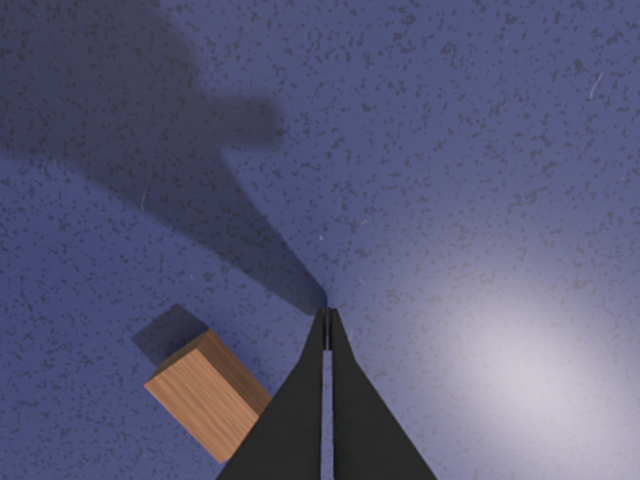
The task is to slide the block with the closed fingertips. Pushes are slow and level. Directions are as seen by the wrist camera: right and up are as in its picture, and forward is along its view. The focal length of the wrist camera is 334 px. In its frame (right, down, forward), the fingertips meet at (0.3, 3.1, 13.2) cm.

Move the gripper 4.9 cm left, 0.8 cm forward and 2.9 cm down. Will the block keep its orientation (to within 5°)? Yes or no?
No

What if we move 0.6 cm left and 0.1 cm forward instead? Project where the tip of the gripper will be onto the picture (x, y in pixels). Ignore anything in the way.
(312, 318)
